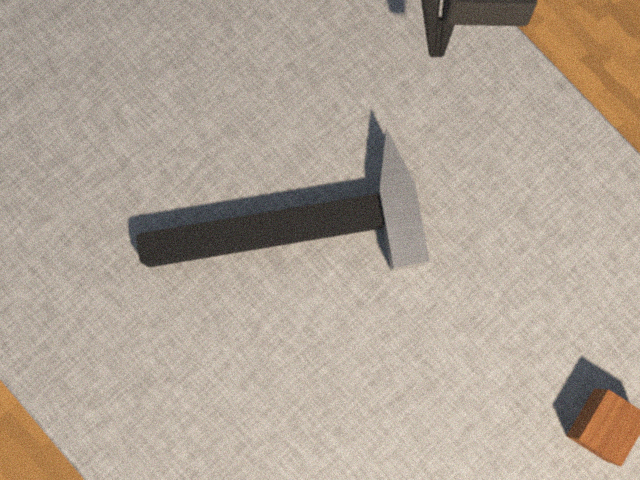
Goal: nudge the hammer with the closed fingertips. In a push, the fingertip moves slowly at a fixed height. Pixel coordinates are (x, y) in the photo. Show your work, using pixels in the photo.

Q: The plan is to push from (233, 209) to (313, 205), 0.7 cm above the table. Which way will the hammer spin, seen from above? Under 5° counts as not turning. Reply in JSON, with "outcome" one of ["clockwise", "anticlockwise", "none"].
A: Center of mass: (385, 213)
Looking along the push, its line passes 1.1 cm left of the center of mass.
The fingertip meets that side 83° from head-on, so it slides along it, and the force ends up near the center of mass.
Answer: {"outcome": "none"}
